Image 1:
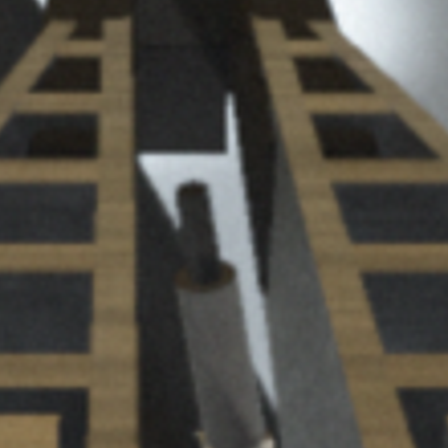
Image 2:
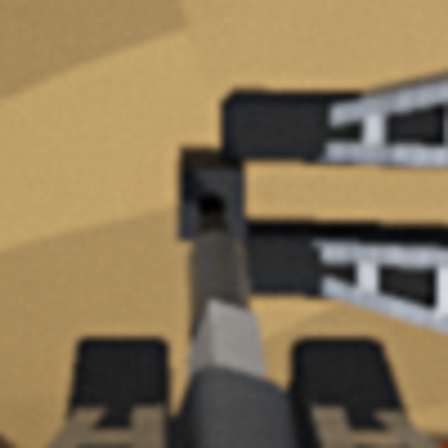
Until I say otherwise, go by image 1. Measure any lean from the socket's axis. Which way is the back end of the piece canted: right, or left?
It's canted right.
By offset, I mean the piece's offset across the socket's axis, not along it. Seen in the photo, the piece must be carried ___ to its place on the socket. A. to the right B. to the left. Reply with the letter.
B
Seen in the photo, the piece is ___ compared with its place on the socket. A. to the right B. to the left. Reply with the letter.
A
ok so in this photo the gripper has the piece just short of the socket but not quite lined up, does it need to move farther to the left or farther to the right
farther to the left
